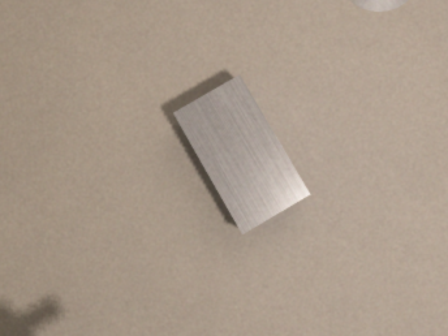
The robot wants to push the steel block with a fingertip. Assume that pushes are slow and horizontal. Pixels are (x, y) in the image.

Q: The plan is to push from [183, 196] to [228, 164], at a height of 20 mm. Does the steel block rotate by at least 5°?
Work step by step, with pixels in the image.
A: In the image, it goes mostly right.
The center of mass is at [242, 154].
The push's line passes through the center of mass.
Pushing right, through the center of mass, slides it with almost no turn.
Answer: No
